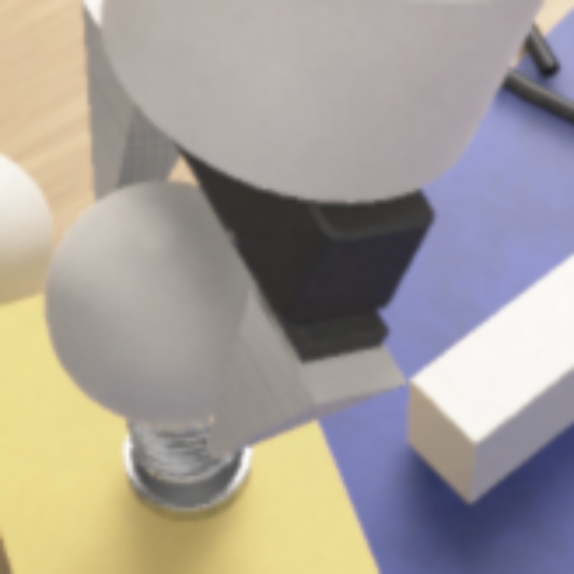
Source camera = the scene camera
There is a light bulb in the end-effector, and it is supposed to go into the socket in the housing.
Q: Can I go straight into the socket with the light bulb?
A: Yes. It's lined up and straight, so guide it straight in.
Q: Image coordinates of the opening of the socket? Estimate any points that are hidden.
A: (187,451)
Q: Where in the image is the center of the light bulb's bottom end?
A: (185,435)
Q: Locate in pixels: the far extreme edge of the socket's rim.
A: (180,401)
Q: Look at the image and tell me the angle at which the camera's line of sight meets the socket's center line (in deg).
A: 28°
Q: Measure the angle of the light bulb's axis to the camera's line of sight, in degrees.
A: 29°
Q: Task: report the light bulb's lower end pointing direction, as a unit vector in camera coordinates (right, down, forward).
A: [0.07, 0.53, 0.84]
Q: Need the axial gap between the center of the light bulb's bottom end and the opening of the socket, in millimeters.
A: 8 mm
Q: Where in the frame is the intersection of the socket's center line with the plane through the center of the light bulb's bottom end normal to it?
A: (185,434)
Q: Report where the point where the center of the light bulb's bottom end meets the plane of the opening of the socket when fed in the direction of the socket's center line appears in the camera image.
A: (187,452)
